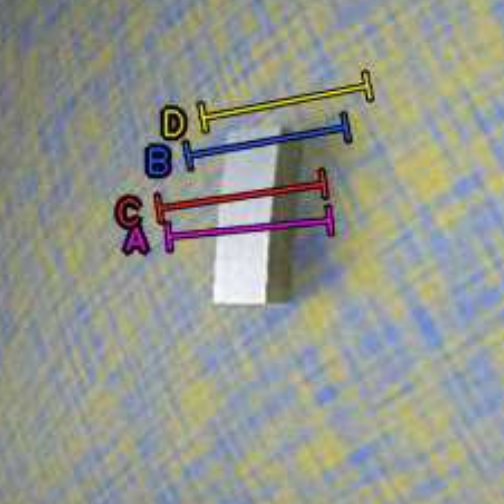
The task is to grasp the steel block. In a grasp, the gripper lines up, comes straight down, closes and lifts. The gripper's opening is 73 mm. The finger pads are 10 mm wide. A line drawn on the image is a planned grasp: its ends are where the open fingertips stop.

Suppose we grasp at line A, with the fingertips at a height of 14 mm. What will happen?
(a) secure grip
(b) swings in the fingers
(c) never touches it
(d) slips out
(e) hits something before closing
a
